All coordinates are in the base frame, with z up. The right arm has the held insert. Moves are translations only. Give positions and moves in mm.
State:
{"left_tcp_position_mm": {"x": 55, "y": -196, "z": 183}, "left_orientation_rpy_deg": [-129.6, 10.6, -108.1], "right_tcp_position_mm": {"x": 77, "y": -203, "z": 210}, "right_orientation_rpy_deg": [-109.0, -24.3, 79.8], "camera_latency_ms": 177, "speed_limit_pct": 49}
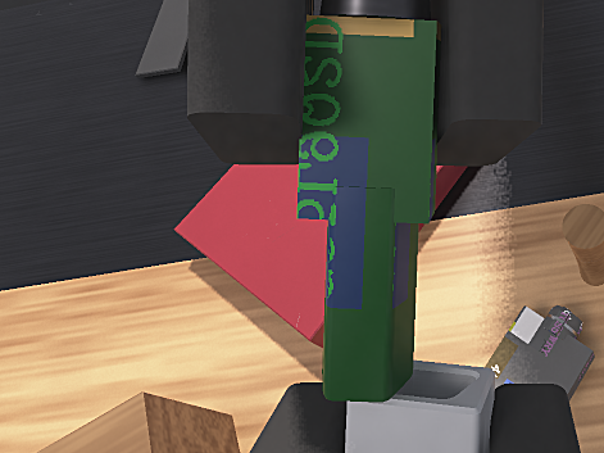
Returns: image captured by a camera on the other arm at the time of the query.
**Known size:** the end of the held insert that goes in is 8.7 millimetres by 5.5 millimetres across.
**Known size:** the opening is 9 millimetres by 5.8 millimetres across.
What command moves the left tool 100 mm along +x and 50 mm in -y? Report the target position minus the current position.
{"x": 100, "y": -50, "z": 0}
